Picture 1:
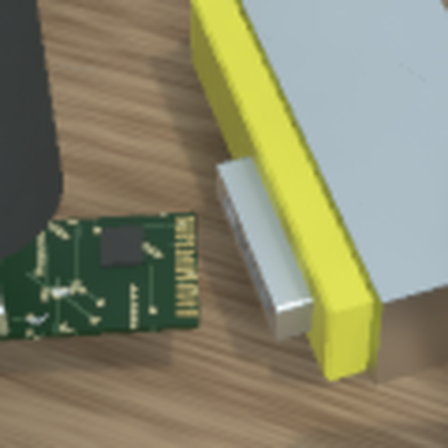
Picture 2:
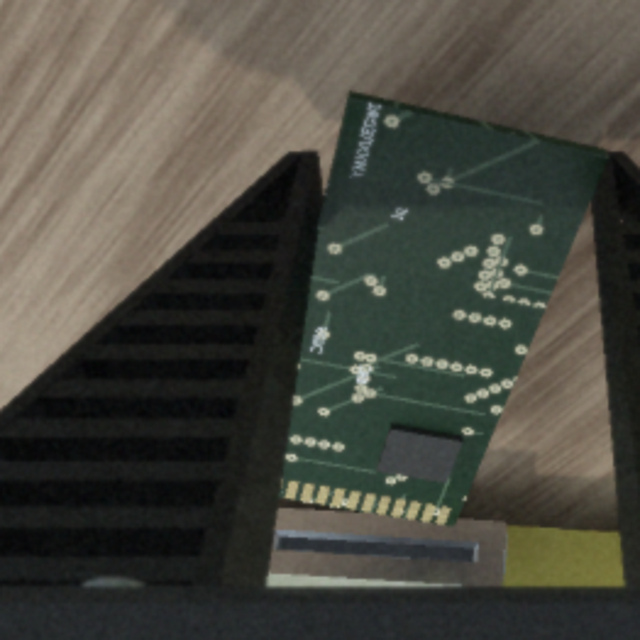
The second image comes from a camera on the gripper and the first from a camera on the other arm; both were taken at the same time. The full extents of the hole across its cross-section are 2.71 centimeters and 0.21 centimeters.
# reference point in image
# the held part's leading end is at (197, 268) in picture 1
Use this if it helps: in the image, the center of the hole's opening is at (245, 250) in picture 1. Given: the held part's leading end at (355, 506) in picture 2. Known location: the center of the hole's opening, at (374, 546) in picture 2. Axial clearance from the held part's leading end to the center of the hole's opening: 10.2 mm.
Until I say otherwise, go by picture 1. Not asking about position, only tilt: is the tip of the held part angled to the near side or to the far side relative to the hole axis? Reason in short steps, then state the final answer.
If it were straight, the held part would be seen about 81° from end-on
It's seen about 91° from end-on
Its tail end leans 91 - 81 = 10° to the far side, so its tip points to the near side
=> Near side
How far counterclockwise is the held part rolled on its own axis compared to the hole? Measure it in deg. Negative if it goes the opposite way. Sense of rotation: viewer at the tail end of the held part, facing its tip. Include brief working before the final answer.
Across its tip, its midline runs from (195, 214) to (199, 326)
Matched to the hole, that would run from (195, 211) to (200, 329)
So it's rolled about 4° counterclockwise
=> 4
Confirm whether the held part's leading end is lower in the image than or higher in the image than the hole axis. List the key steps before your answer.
Tip at (197, 268), hole at (245, 250)
Gap along the axis ≈ 10.2 mm
Pushed straight in, it lands at (248, 254)
Its miss has a component of 4.2 px toward the bottom of the picture
Scale that way ≈ 5.33 px/mm
Offset = 4.2 / 5.33 = 0.8 mm
=> Lower
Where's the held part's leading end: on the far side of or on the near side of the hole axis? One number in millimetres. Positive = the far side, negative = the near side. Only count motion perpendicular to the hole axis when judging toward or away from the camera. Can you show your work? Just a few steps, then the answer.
Picture 1: tip at (197, 268), hole at (245, 250)
Picture 2: tip at (355, 506), hole at (374, 546)
Let g be the gap along the axis, d the offset away from picture 1's camera, and s the offset downward in picture 1
s ≈ 0.8 mm
In picture 1 it looks 9.6 mm out along the axis: 0.98 g + 0.18 d = 9.6
In picture 2 it looks -2.0 mm across the axis (right is positive): 0.73 d - 0.68 s = -2.0
Solving: g = 10.2 mm, d = -2.0 mm
=> -2.0
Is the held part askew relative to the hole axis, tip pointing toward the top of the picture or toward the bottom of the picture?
Down
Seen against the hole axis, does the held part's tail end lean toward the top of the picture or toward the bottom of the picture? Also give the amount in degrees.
12 degrees up
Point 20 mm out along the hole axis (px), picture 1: (145, 278)
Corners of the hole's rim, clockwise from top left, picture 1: (223, 193), (269, 304), (268, 311), (223, 199)
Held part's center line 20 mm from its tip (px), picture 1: (91, 274)
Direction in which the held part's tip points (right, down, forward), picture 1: [1.00, -0.06, 0.01]
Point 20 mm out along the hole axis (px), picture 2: (365, 451)
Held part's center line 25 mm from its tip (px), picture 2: (397, 379)
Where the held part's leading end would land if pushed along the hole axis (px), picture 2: (361, 552)
